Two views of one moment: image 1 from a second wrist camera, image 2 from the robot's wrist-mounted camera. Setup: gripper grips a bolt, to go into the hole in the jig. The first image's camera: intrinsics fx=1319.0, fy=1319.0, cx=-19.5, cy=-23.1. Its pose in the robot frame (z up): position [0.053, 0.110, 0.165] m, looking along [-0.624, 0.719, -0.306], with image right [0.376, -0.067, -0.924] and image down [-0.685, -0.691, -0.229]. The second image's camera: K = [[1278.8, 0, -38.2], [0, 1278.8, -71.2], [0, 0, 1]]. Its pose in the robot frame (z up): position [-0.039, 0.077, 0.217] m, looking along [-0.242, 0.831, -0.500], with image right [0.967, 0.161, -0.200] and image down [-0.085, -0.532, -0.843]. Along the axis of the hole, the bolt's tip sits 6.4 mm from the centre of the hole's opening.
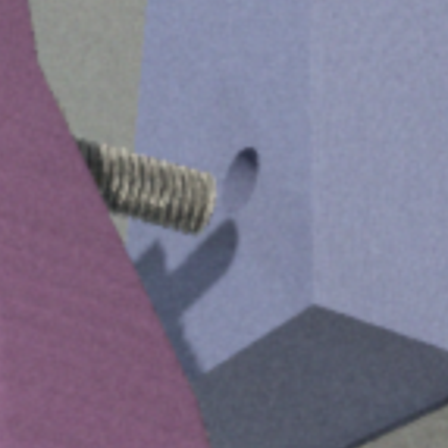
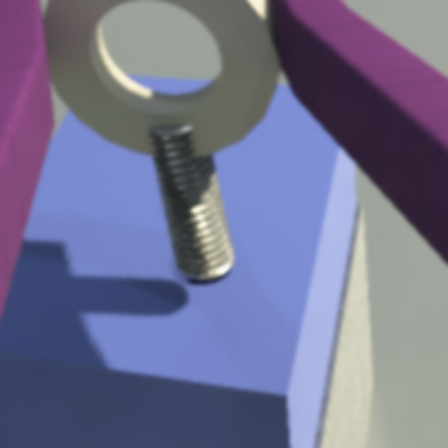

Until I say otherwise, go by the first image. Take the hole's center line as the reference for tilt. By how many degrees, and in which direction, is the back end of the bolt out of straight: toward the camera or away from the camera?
3.4°, away from the camera
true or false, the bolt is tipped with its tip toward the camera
true
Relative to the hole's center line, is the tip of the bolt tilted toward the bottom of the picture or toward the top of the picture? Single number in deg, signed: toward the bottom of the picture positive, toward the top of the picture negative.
-4.5
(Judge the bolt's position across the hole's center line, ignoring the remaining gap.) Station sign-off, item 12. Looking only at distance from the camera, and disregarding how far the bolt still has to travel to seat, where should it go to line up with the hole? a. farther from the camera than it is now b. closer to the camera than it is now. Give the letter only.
a
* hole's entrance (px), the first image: (240, 180)
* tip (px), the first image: (203, 205)
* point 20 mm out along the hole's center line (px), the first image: (96, 128)
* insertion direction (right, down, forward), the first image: [0.91, 0.35, 0.21]
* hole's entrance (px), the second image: (200, 265)
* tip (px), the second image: (205, 261)
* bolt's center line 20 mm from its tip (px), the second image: (178, 136)
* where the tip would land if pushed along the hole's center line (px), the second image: (208, 299)
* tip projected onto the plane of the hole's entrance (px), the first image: (250, 221)
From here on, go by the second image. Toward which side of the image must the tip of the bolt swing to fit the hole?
Left
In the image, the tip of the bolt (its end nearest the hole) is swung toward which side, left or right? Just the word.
right
